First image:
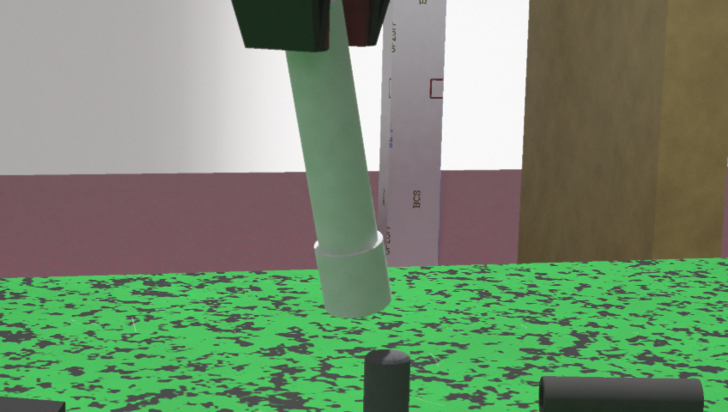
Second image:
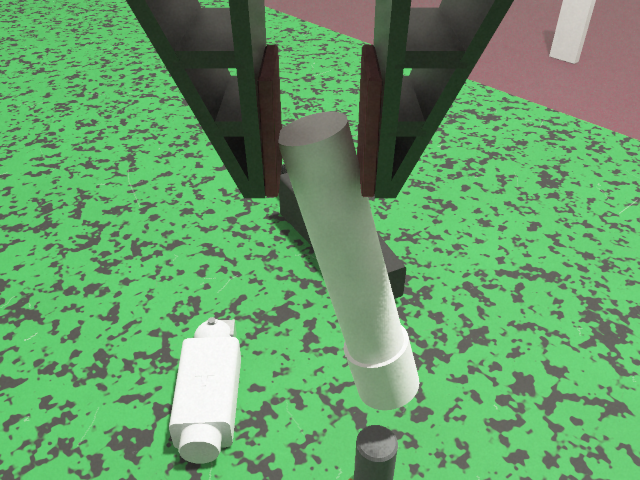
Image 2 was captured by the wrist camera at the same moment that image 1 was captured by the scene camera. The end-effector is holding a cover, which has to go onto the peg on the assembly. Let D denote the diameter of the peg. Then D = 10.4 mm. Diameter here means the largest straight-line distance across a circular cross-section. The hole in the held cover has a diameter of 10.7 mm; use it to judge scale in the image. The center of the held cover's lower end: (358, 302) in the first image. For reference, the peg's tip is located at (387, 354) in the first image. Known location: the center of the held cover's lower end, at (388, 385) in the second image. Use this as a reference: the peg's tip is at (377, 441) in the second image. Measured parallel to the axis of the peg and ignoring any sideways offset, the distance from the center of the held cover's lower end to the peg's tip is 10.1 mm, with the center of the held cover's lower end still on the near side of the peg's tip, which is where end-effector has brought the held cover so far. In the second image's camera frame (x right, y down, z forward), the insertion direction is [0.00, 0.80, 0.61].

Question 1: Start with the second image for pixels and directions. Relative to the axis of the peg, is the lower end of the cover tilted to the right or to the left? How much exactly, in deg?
15.5 deg right
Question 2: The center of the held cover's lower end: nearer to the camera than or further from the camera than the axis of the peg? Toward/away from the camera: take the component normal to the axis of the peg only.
further
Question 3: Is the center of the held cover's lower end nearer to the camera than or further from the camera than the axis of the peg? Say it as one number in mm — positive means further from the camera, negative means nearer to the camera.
9.5
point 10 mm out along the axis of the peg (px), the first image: (388, 311)
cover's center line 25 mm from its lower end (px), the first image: (341, 202)
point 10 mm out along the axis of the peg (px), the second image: (379, 416)
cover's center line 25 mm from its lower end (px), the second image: (366, 312)
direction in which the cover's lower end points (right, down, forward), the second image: [0.26, 0.80, 0.54]
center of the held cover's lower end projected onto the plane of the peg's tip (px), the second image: (385, 410)
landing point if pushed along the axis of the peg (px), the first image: (357, 345)
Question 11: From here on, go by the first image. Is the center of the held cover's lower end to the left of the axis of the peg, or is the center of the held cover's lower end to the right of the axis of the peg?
left
